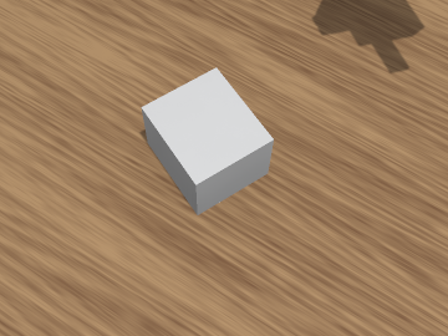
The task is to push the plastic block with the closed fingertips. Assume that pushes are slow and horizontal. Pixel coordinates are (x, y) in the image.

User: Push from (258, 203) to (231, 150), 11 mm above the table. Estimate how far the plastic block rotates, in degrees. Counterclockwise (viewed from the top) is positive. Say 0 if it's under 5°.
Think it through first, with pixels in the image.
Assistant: In the image, it goes mostly up.
The center of mass is at (206, 141). Projected to the push's height, it's at (207, 149).
The push's line passes right of the center of mass.
Pushing up, right of the center of mass, turns it counterclockwise.
Answer: 32
